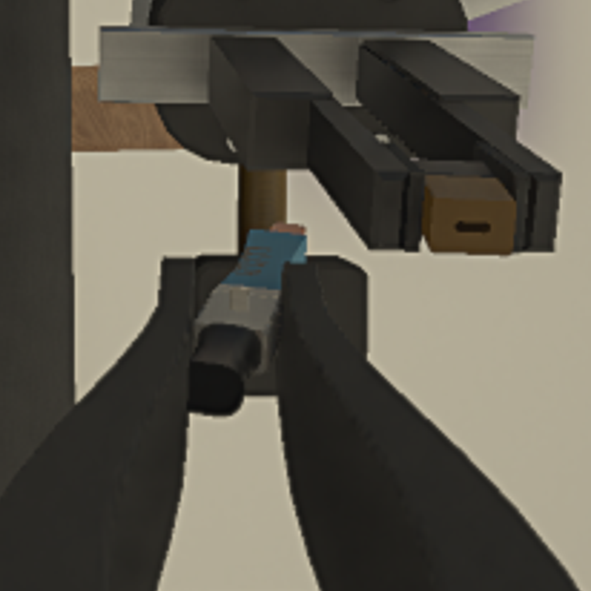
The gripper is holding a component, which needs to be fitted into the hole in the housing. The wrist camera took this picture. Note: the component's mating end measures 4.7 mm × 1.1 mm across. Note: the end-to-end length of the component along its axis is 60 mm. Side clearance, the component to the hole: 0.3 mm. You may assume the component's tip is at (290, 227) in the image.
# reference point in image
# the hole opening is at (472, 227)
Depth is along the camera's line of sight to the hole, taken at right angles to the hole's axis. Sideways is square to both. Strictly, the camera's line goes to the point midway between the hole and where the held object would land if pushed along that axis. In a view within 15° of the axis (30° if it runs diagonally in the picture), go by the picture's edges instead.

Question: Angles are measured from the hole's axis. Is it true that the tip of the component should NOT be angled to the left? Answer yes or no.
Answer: no
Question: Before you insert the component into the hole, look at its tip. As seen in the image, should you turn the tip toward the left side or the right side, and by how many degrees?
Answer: The left side, 10 degrees
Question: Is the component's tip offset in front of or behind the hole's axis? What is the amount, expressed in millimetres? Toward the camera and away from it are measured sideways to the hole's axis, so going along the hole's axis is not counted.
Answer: In front, 11.6 mm
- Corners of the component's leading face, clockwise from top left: (274, 221), (306, 225), (306, 232), (273, 229)
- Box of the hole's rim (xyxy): [454, 221, 490, 233]
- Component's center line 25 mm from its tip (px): (262, 283)
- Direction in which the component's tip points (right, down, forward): [0.27, -0.23, 0.94]
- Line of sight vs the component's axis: 18 degrees
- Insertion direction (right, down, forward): [0.07, -0.24, 0.97]
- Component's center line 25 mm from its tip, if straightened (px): (301, 284)
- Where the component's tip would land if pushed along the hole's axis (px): (288, 217)
